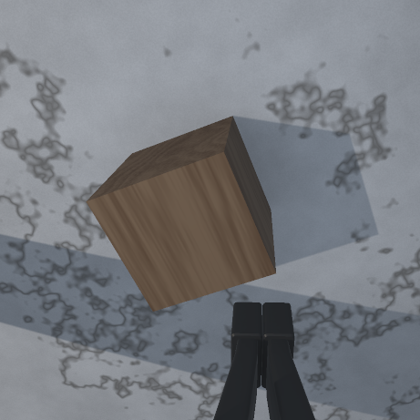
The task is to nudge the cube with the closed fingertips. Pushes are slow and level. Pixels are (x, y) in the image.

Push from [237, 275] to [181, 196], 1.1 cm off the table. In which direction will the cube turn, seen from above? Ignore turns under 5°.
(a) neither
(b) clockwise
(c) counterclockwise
b
